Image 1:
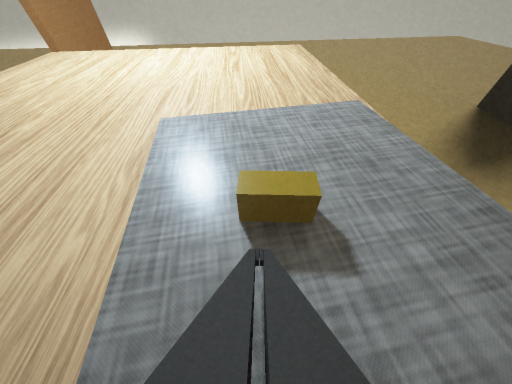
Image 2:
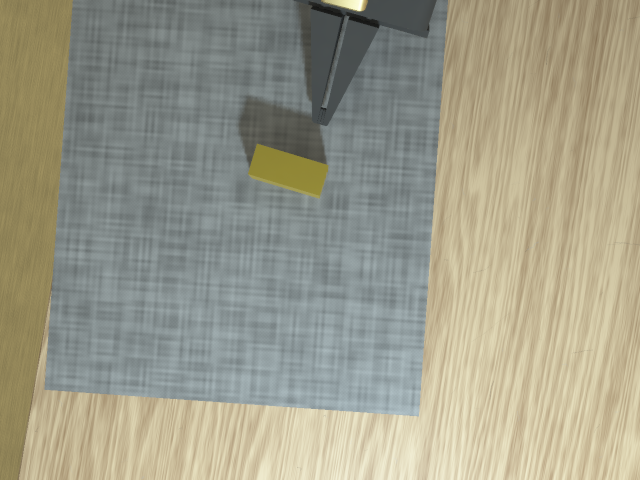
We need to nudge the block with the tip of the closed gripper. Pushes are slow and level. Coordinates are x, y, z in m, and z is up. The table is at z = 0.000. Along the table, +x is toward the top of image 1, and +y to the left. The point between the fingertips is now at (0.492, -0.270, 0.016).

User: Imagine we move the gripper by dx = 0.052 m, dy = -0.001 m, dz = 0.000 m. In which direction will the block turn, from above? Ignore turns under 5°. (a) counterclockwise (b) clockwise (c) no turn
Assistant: b
